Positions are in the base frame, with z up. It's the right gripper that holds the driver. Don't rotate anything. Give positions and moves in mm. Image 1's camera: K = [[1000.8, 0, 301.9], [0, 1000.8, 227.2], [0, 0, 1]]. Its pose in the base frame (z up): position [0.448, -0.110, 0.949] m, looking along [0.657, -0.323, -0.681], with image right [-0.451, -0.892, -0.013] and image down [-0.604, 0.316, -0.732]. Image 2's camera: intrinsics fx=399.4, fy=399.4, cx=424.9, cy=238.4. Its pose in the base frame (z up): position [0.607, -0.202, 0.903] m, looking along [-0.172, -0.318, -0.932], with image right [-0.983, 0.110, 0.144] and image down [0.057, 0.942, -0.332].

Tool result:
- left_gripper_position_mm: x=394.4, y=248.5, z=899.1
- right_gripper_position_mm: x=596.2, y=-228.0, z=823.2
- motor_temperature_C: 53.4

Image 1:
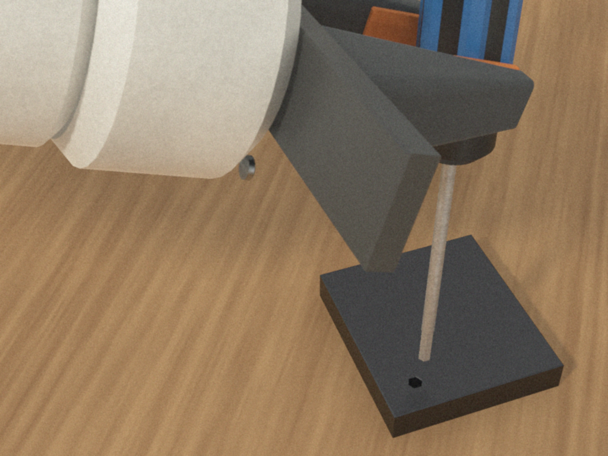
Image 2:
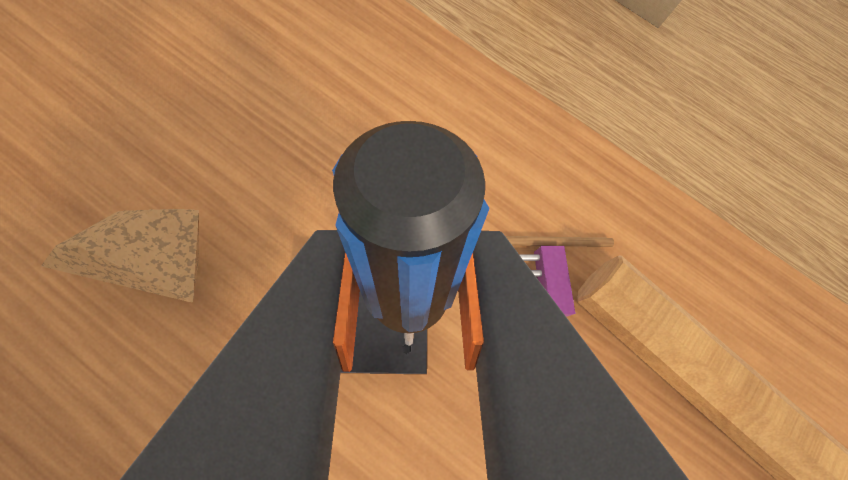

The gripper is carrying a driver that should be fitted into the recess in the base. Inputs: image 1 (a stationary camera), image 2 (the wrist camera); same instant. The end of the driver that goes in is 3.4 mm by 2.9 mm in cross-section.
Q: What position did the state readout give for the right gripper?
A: x=596.2, y=-228.0, z=823.2
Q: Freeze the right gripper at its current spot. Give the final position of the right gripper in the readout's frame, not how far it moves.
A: x=596.2, y=-228.0, z=823.2
